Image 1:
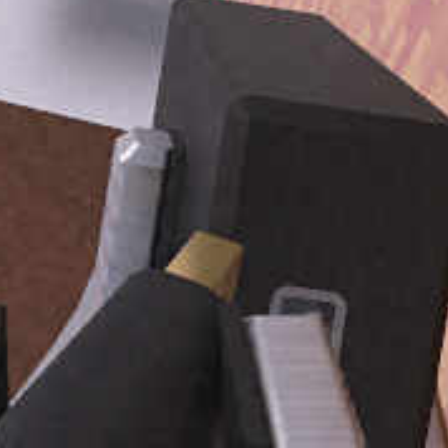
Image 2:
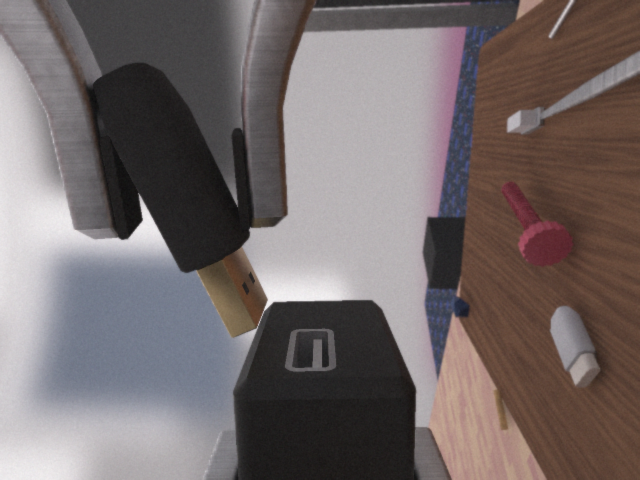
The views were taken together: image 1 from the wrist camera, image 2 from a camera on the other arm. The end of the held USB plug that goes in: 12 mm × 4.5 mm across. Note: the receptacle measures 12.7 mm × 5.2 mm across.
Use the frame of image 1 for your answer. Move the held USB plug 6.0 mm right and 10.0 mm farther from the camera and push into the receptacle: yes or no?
No. Tilt the held USB plug's back end 21 degrees right and 10 degrees farther from the camera, pivoting on its leading end. Then make that move, and guide it straight in.

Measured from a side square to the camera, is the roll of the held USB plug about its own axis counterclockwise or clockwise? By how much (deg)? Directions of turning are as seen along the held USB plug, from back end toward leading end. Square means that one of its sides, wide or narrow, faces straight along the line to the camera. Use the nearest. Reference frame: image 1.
21 degrees counterclockwise

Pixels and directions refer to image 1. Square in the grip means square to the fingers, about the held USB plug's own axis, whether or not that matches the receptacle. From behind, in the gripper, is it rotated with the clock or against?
with
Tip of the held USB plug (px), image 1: (208, 299)
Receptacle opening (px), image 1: (299, 364)
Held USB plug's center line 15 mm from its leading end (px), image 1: (157, 376)
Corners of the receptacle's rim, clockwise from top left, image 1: (282, 295), (336, 303), (315, 433), (261, 425)
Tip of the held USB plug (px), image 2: (251, 318)
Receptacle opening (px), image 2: (311, 347)
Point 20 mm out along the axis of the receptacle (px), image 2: (308, 217)
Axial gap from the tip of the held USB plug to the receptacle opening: 2.7 mm
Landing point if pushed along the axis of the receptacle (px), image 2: (252, 333)
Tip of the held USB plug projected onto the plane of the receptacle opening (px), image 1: (204, 286)
